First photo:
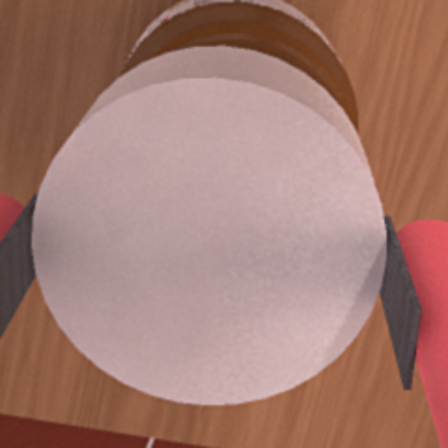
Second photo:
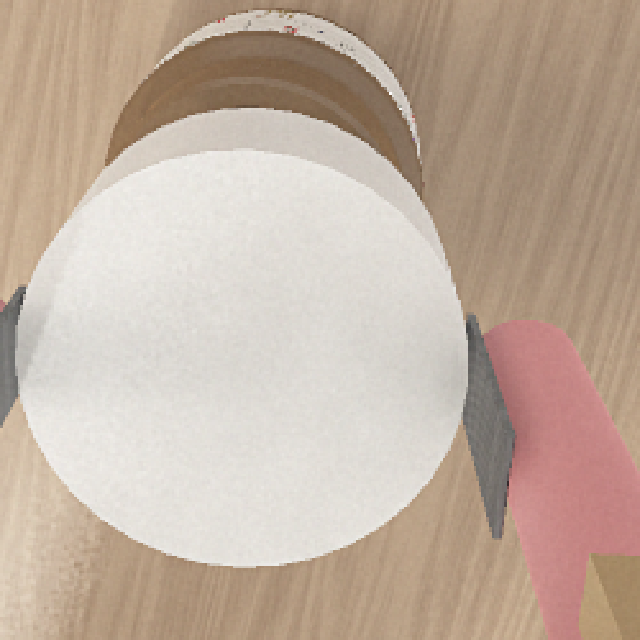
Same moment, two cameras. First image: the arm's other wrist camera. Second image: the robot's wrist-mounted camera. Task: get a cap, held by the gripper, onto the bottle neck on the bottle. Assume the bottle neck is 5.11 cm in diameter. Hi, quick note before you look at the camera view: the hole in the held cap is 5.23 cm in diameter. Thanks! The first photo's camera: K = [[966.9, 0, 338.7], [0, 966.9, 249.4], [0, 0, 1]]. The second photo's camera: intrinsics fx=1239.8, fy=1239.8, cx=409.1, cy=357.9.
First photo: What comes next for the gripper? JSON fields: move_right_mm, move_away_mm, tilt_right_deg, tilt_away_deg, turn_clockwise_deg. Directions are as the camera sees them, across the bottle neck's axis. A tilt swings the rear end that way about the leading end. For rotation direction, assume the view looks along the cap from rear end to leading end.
{"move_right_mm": 3.5, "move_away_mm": 0.4, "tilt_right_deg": 2, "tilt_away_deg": -1, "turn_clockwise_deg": 0}

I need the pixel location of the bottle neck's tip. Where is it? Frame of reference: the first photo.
(237, 154)

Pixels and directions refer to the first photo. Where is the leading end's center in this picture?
(220, 198)

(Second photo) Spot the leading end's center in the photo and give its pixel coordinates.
(256, 301)

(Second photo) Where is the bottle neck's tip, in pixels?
(253, 231)

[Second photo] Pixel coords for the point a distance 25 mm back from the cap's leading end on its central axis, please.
(246, 367)

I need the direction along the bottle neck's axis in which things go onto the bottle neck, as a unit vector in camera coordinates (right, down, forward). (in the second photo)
[-0.02, -0.39, 0.92]

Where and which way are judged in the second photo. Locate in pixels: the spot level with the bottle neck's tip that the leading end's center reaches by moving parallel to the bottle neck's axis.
(273, 234)

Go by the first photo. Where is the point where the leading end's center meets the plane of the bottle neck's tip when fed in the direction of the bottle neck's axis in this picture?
(221, 152)

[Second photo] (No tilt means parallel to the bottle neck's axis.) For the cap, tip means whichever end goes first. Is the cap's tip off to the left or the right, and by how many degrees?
The left, 2°

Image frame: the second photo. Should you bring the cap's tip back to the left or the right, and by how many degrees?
The right, 2°
